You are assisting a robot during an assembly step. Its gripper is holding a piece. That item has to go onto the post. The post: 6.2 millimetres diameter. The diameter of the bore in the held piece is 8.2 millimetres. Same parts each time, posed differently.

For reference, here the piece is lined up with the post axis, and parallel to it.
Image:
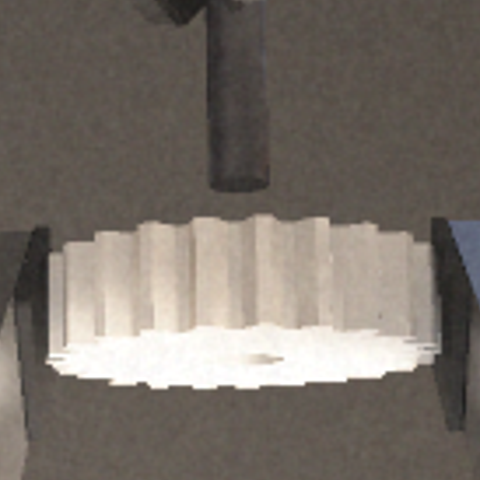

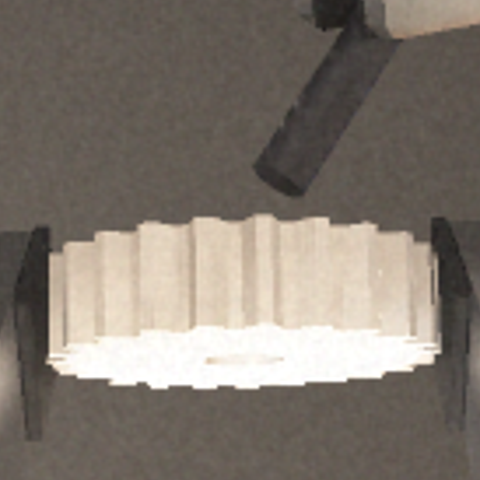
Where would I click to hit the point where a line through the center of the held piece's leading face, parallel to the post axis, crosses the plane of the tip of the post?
(296, 177)
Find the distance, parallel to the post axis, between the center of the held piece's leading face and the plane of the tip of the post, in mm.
11.0 mm

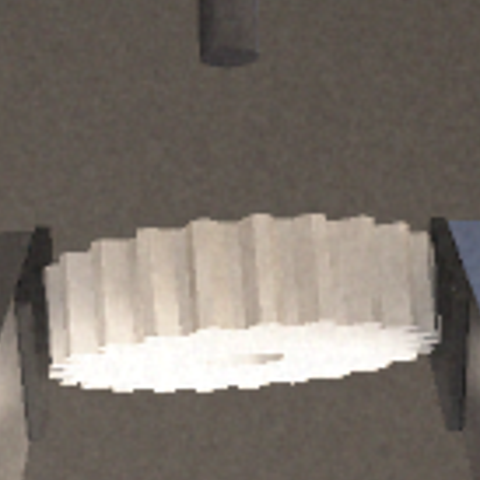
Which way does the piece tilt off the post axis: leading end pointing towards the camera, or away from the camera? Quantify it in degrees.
0°
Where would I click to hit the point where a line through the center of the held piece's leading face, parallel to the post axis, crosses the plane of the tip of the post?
(229, 64)
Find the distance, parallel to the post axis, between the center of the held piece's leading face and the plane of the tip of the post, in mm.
21.6 mm

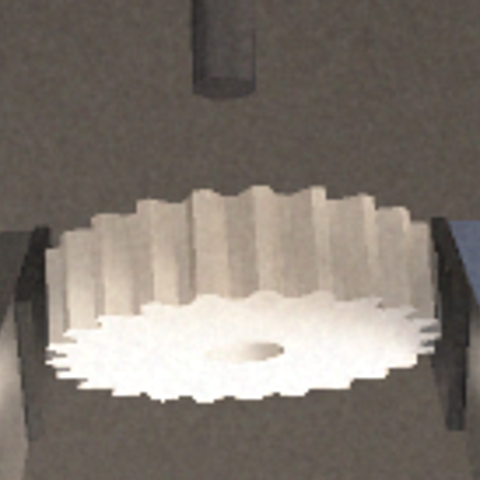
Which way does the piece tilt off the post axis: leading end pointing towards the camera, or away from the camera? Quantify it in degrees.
4° away
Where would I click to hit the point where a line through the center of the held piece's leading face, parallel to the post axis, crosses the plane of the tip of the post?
(236, 129)
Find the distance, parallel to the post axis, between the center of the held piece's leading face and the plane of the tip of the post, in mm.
14.1 mm
